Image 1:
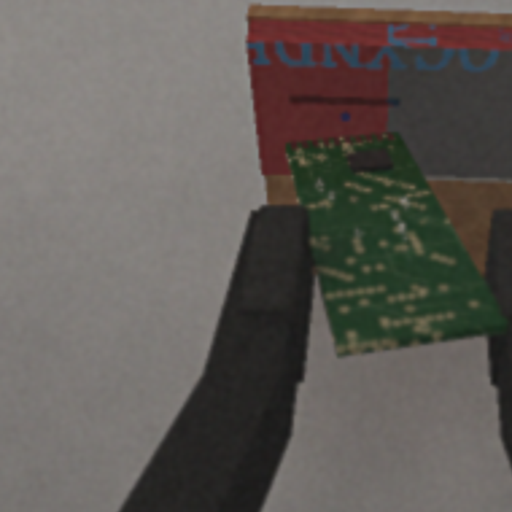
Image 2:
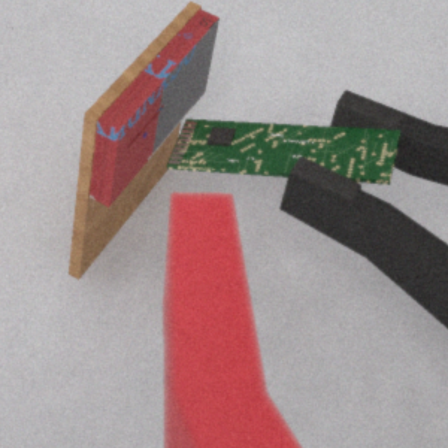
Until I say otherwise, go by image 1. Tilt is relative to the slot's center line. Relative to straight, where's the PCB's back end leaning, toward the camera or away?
It's leaning toward the camera.

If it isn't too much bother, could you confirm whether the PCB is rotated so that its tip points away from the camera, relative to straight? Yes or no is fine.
Yes

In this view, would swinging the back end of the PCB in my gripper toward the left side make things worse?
No

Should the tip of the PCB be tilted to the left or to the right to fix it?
The tip should be tilted to the right.
